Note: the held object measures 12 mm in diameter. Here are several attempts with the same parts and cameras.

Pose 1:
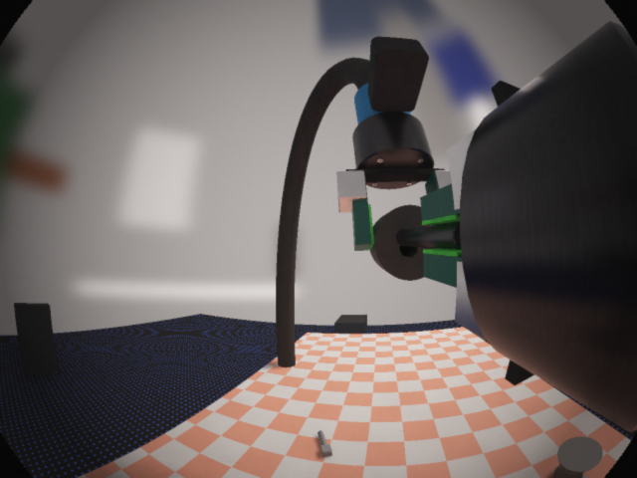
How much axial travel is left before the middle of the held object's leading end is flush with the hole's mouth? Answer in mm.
Can't tell exactly at this size: roughly 0 to 8 mm. A closer look would settle it.

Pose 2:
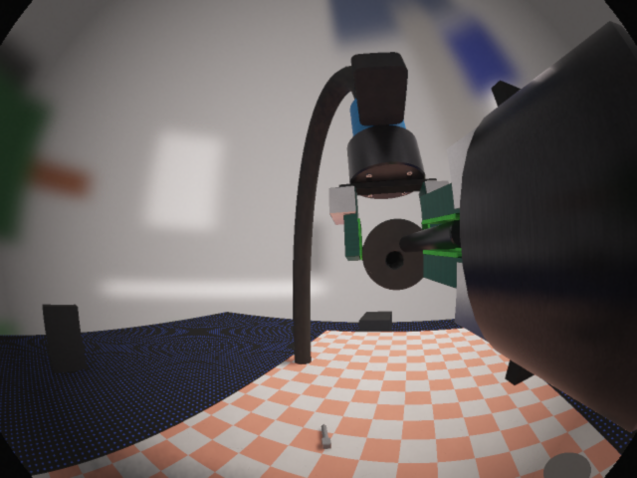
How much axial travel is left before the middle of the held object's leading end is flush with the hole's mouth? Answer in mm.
Can't tell exactly from nearly end-on: roughly 0 to 18 mm. A look from the side would settle it.

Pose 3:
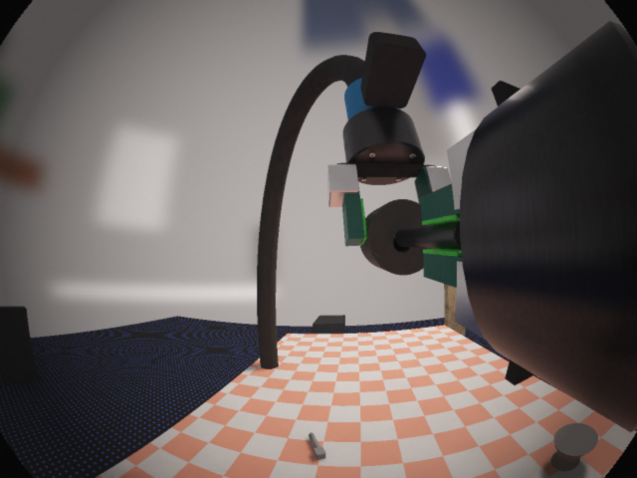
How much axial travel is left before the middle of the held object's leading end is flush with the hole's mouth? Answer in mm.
0.2 mm

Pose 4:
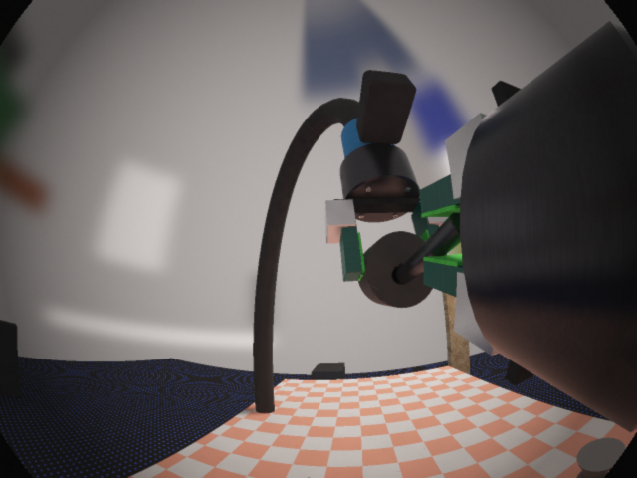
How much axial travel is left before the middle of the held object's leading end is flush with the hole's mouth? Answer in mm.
1.3 mm

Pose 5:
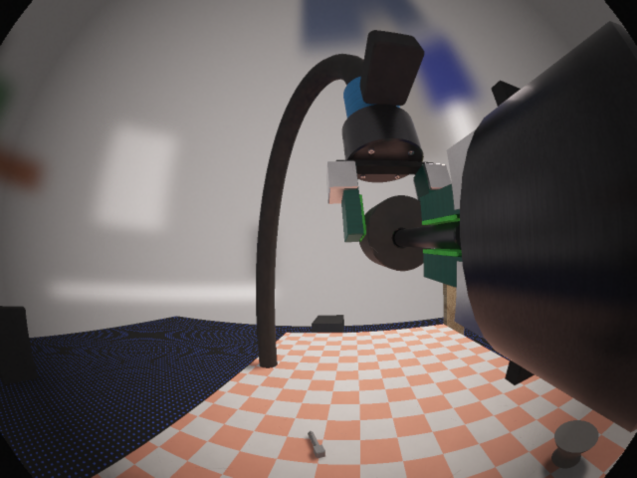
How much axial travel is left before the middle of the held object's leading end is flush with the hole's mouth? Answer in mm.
0.9 mm
